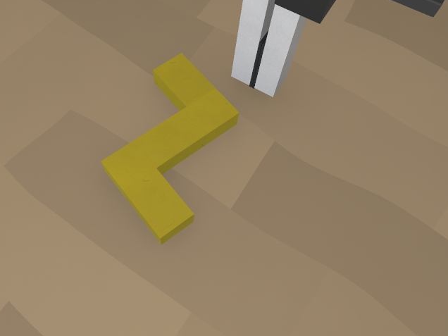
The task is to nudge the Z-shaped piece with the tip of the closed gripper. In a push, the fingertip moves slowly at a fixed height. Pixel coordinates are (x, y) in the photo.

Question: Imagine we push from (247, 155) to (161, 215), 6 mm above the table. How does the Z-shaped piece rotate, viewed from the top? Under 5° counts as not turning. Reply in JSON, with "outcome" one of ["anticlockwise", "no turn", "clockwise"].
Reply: {"outcome": "clockwise"}
